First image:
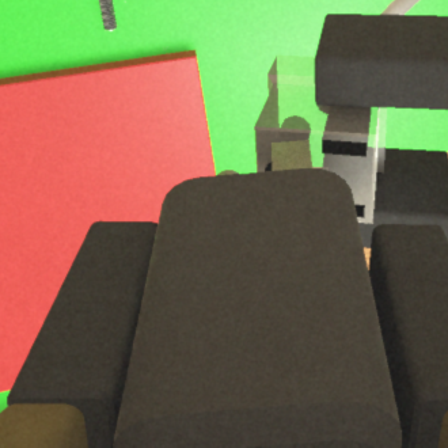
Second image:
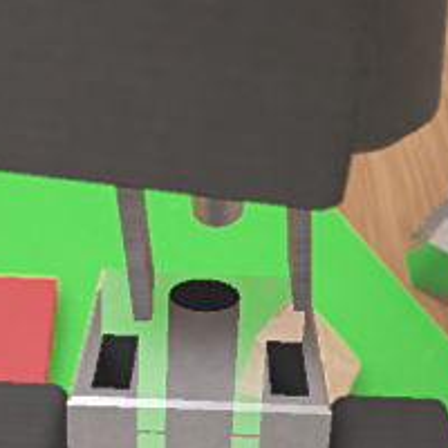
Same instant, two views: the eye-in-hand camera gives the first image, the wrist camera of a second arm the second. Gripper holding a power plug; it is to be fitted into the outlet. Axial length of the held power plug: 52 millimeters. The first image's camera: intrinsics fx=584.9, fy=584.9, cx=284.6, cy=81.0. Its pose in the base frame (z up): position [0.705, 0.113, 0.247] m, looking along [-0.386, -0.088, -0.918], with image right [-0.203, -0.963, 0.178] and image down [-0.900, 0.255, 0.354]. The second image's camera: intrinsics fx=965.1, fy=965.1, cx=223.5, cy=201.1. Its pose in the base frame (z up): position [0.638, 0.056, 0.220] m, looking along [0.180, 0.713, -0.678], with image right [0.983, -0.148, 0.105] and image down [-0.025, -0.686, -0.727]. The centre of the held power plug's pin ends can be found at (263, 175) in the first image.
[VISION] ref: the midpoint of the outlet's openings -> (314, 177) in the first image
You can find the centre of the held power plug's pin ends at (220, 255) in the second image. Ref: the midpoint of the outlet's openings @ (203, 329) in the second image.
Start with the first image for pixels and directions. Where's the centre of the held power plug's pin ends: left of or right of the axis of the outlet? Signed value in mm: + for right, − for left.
-9
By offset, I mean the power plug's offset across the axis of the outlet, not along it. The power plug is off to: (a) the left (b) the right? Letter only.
a
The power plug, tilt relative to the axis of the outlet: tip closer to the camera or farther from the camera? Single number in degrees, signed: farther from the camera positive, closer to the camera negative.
-2.2
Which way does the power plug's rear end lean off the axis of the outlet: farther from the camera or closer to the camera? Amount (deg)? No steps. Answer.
farther, 2.2 degrees
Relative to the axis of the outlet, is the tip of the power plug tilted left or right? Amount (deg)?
left, 13.6 degrees
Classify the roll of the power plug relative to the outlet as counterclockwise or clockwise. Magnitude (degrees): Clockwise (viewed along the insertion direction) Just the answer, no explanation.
counterclockwise, 1.9 degrees
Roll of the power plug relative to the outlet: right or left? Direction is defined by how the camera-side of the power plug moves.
left
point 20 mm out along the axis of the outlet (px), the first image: (295, 256)
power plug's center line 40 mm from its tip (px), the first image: (266, 404)
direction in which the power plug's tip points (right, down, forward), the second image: [0.05, 0.82, 0.57]
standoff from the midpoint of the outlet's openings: 2 mm
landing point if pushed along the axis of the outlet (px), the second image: (219, 281)
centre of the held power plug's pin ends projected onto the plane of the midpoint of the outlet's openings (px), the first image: (266, 167)
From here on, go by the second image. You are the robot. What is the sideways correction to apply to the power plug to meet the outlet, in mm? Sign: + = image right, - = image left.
-1 mm
